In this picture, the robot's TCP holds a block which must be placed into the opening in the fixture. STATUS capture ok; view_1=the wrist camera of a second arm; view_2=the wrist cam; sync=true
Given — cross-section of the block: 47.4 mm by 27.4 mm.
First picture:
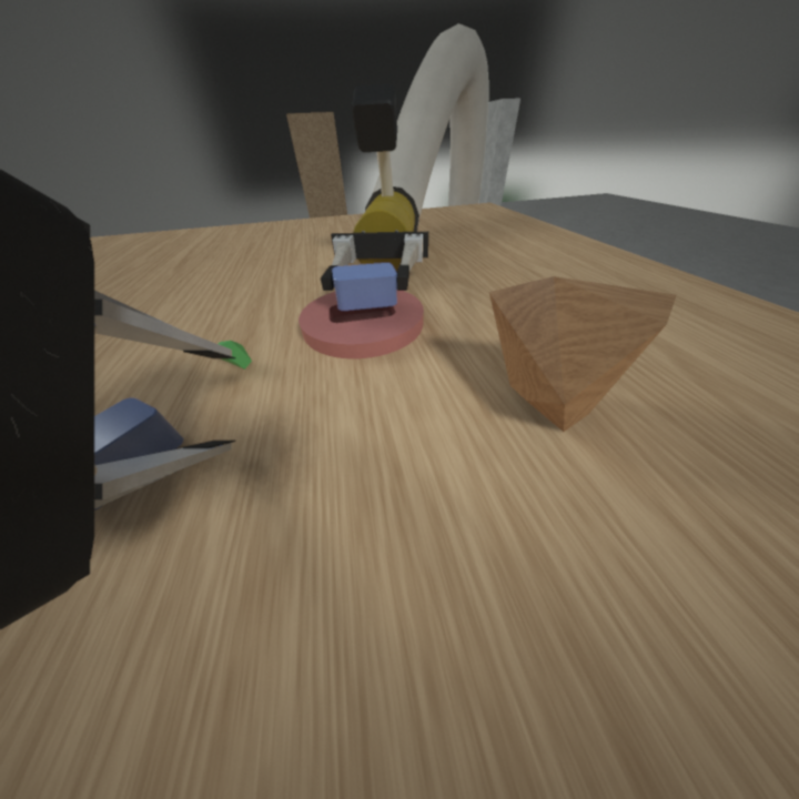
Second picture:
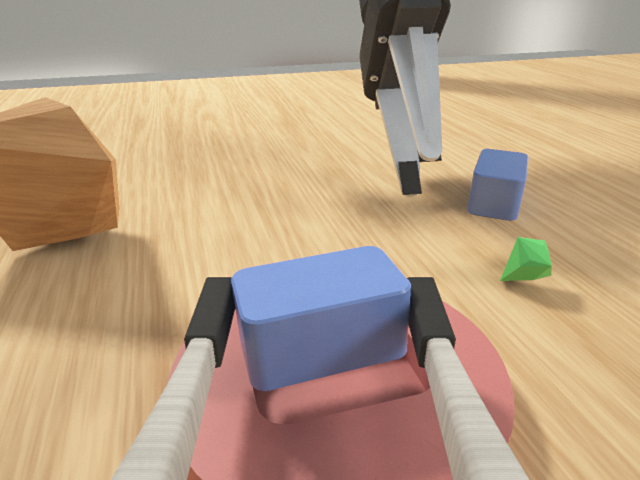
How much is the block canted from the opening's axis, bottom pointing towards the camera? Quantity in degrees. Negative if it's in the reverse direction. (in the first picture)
-1.2
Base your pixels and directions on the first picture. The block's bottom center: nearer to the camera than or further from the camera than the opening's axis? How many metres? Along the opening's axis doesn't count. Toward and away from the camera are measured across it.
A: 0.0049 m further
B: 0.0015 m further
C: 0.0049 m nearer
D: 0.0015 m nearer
D
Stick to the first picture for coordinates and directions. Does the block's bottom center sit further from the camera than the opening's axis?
No
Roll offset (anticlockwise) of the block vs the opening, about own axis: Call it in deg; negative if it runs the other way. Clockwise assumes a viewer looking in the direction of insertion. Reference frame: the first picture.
0.6
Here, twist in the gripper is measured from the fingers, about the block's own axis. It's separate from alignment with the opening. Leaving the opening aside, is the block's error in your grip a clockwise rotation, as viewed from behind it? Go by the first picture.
No
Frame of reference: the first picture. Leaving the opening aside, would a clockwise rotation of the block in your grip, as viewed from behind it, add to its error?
No
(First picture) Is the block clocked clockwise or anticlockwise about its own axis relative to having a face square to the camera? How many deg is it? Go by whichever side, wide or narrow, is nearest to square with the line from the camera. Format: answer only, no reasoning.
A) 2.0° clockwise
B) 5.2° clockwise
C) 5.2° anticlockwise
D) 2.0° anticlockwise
C
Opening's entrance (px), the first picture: [361, 310]
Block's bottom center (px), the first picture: [366, 301]
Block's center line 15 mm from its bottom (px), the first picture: [365, 282]
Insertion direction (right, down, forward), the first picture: [0.04, 0.72, 0.69]
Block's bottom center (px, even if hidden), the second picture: [322, 345]
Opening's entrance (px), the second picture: [339, 365]
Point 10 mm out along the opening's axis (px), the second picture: [339, 341]
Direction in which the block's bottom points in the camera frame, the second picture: [0.04, 0.88, 0.48]
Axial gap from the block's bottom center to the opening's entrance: 0.0082 m
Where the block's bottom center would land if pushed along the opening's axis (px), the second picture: [321, 365]
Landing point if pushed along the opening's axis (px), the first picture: [367, 310]
